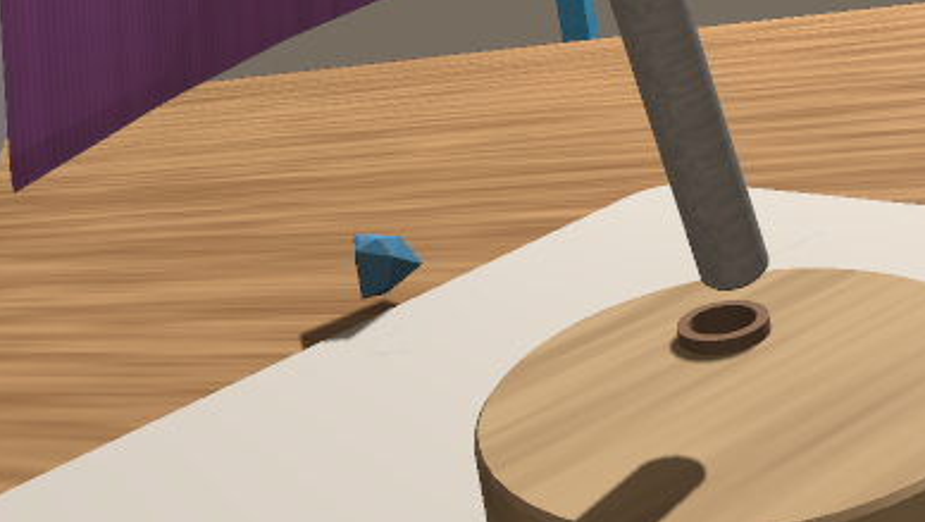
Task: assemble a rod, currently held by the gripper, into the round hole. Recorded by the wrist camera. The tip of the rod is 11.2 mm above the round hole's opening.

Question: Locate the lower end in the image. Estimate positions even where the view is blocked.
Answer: [736, 273]
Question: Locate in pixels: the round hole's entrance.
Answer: [722, 319]
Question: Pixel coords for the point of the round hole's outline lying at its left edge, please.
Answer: [688, 325]
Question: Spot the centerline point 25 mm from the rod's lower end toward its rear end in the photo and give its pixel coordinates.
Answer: [663, 46]
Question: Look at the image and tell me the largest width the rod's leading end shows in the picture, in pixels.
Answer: 60 px
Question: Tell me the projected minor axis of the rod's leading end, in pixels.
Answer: 30 px
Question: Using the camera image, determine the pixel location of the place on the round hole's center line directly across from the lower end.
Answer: [706, 225]
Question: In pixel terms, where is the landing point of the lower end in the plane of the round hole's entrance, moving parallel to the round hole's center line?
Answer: [754, 380]
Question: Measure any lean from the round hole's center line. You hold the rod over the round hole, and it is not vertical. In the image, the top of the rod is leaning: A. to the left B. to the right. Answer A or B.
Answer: A
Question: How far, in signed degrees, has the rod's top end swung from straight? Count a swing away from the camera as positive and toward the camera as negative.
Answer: -9°
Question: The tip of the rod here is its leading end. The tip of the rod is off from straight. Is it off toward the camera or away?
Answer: away
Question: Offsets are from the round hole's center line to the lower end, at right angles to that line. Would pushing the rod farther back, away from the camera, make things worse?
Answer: No
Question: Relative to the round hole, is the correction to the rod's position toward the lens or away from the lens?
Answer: Away from the lens
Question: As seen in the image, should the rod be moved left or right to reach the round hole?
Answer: Left
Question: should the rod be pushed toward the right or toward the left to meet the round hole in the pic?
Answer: toward the left
